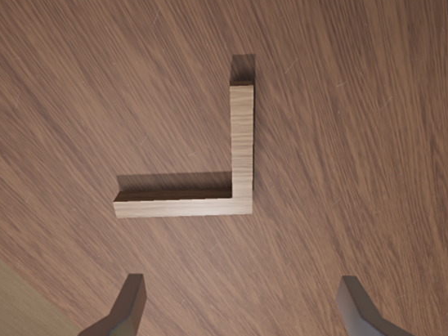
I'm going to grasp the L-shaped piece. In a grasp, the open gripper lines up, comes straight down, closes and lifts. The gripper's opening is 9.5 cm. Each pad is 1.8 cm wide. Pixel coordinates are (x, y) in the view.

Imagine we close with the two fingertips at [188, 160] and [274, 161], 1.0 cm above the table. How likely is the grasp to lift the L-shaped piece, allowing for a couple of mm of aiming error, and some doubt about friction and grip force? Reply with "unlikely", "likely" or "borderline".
likely
